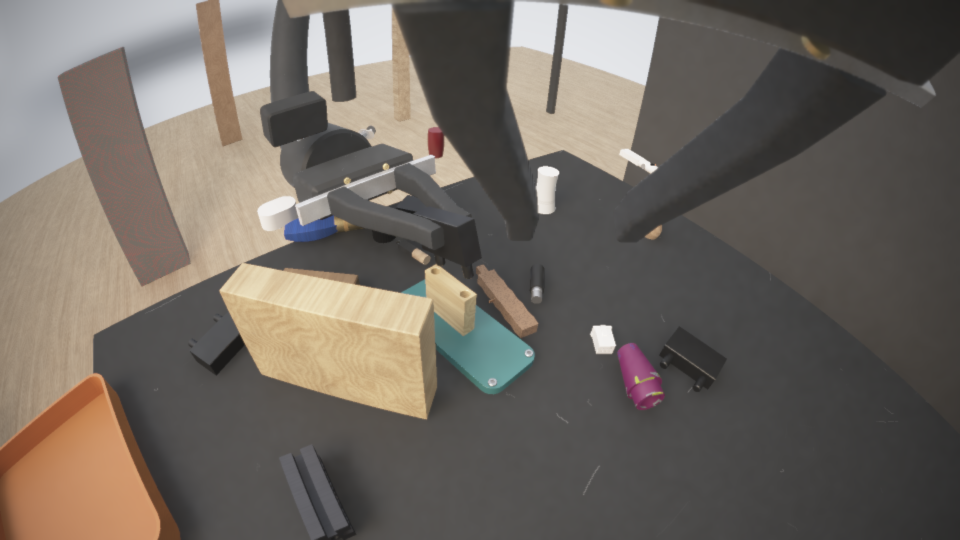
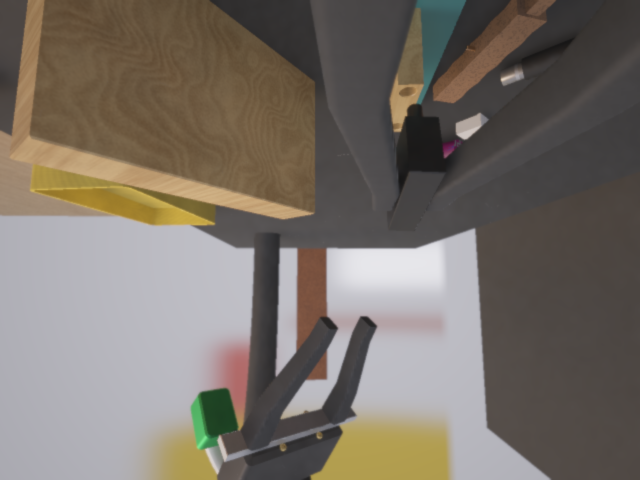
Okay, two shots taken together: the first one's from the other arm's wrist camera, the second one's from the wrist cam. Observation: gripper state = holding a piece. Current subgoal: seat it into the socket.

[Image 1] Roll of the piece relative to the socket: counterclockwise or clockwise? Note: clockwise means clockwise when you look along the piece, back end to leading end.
Clockwise
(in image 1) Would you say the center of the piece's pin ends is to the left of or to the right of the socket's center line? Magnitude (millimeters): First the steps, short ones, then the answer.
Leading end at (454, 270), socket at (449, 282)
Gap along the axis ≈ 9.8 mm
Pushed straight in, it lands at (454, 281)
Its miss has a component of 4.4 px right
Scale that way ≈ 1.55 px/mm
Offset = 4.4 / 1.55 = 2.8 mm
Answer: 2.8 mm right
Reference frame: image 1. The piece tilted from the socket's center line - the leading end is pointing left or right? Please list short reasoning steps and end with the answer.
Leading end at (454, 270)
30 mm back along its center line: (444, 227)
If it were straight, that would be at (455, 231)
The difference has a component of 10.8 px left
At about 1.69 px/mm, that's 10.8 / 1.69 = 6.4 mm
Its back end leans asin(6.4 / 30) = 12° that way, so its leading end points right
Answer: Right
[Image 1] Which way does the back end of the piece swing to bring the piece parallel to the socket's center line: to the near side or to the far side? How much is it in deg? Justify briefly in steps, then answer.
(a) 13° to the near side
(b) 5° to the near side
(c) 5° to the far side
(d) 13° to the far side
If it were straight, the piece would be seen about 49° from end-on
It's seen about 62° from end-on
Its back end leans 62 - 49 = 13° to the far side, so its leading end points to the near side
Answer: a
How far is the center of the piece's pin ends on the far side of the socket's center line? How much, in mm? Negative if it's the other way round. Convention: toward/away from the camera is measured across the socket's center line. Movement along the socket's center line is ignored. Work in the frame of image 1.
0.1
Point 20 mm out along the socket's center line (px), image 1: (450, 257)
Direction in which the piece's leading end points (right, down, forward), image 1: [0.17, 0.84, 0.51]
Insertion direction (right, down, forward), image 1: [-0.05, 0.74, 0.67]
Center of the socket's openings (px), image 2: (401, 111)
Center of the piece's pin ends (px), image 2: (406, 133)
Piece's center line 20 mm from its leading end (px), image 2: (409, 170)
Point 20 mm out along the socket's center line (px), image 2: (403, 154)
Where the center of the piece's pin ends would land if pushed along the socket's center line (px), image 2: (405, 113)
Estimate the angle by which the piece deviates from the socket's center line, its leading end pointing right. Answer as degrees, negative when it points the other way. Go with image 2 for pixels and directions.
-2
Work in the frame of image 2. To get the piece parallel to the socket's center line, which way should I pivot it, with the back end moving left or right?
Left
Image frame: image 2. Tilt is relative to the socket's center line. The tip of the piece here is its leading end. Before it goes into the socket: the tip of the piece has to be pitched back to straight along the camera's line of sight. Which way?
Toward the lens
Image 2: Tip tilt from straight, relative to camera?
17° away from the camera.
